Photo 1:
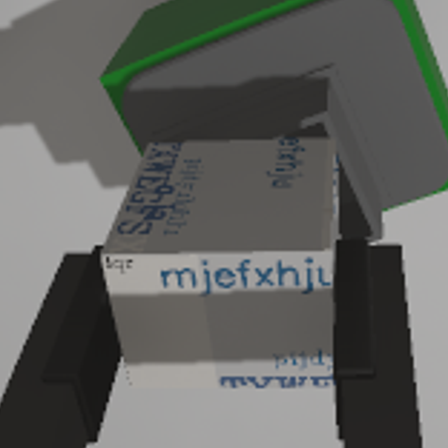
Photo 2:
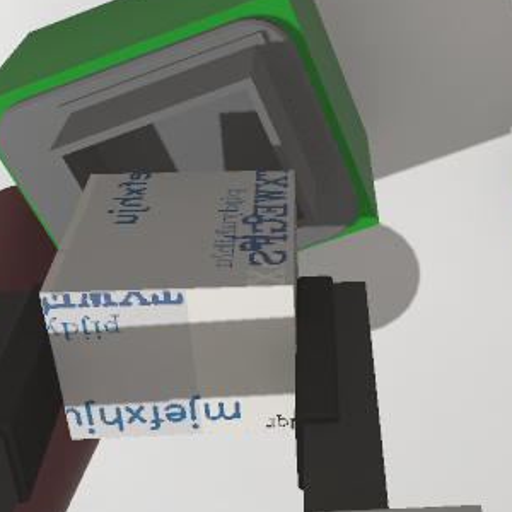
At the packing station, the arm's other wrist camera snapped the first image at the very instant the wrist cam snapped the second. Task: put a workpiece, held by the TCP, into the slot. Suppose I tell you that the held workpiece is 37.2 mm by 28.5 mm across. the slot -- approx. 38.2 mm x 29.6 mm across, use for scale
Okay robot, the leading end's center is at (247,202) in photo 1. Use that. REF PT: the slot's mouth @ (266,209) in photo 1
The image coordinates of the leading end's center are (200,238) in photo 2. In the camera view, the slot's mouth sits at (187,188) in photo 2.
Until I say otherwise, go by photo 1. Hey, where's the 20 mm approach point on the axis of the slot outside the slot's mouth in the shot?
(258,260)

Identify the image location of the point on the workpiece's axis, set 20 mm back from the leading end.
(235,257)

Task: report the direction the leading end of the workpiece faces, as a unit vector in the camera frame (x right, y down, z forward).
[-0.07, -0.53, 0.84]

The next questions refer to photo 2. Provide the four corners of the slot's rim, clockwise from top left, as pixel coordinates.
(61,156), (246,88), (305,218), (134,277)

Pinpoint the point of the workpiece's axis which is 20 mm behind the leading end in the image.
(190,294)

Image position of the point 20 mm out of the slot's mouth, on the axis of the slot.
(175,238)

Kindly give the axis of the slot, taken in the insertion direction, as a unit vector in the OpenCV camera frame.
[-0.08, -0.53, 0.84]

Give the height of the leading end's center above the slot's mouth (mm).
9 mm

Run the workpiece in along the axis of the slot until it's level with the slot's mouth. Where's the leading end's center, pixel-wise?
(204,217)

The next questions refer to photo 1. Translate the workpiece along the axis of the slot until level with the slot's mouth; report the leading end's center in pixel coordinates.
(250,182)

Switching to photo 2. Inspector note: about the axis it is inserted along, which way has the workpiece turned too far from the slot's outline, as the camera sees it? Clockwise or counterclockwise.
clockwise

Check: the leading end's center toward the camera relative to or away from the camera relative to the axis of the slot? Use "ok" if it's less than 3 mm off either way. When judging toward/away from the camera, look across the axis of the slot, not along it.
Away

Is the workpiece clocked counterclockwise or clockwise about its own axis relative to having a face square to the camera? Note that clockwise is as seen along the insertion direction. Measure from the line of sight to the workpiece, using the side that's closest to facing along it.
Counterclockwise

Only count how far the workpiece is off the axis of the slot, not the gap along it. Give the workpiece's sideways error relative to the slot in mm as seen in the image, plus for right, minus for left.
+5 mm

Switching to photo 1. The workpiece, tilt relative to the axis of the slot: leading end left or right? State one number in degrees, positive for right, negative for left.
1

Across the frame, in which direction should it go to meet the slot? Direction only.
right

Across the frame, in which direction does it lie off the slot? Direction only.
left
